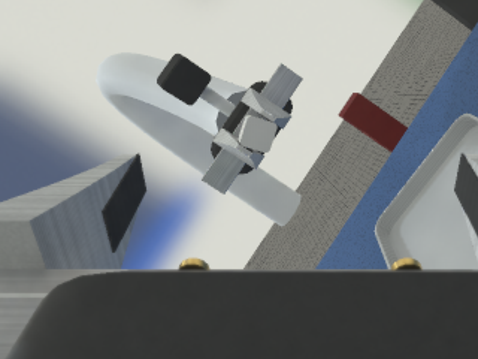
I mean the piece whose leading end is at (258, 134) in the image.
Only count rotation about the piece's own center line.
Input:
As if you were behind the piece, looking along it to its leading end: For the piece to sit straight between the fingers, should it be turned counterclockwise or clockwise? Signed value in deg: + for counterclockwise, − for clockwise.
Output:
17

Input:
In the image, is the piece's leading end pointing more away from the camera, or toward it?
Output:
Toward

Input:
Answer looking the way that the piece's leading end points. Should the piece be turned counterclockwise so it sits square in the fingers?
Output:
Yes
